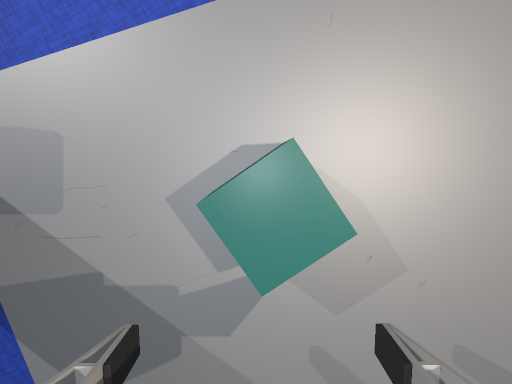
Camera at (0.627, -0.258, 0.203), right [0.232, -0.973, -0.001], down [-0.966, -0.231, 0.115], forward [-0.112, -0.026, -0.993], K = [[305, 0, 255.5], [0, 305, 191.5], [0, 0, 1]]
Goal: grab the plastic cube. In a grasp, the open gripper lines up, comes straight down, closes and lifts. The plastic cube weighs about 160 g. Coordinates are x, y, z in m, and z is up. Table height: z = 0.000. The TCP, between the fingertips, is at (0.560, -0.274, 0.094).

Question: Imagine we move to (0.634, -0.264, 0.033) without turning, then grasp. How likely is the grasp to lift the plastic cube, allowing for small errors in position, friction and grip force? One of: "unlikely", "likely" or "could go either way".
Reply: unlikely
